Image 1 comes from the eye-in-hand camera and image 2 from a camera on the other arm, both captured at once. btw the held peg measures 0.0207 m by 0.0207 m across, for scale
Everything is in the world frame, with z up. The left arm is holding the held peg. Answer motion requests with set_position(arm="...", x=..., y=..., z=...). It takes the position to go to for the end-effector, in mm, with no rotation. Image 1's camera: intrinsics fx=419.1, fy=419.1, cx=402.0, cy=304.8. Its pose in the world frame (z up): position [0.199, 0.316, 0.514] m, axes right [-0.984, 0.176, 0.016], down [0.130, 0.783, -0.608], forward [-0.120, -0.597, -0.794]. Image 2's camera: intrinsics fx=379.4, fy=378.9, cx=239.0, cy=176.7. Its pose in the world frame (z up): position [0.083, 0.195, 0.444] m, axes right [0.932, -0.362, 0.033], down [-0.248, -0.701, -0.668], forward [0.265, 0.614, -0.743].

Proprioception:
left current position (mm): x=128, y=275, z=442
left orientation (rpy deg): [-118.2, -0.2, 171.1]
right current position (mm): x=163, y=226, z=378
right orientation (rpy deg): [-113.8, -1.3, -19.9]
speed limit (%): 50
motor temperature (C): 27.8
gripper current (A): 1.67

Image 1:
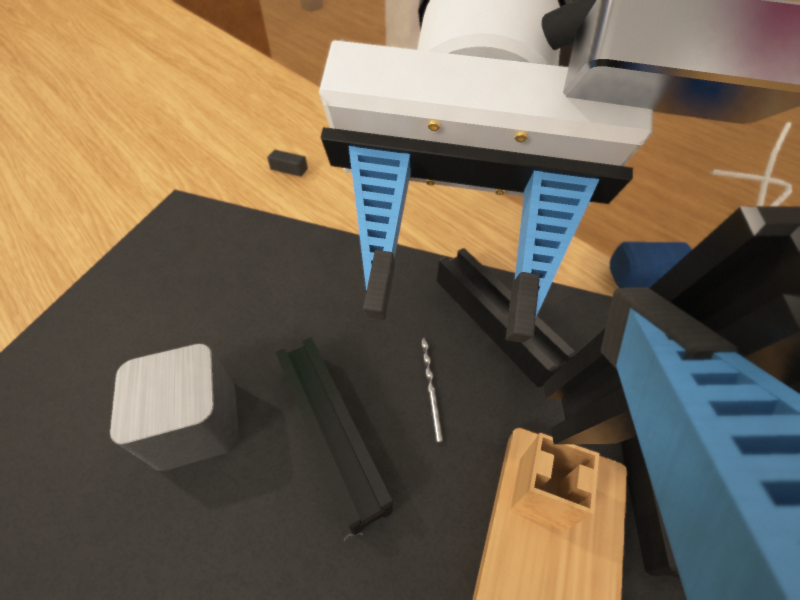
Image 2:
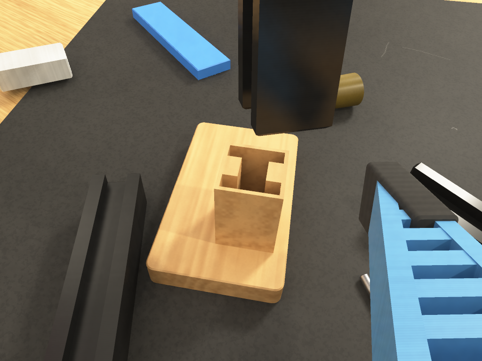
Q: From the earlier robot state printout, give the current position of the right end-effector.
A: x=163, y=226, z=378
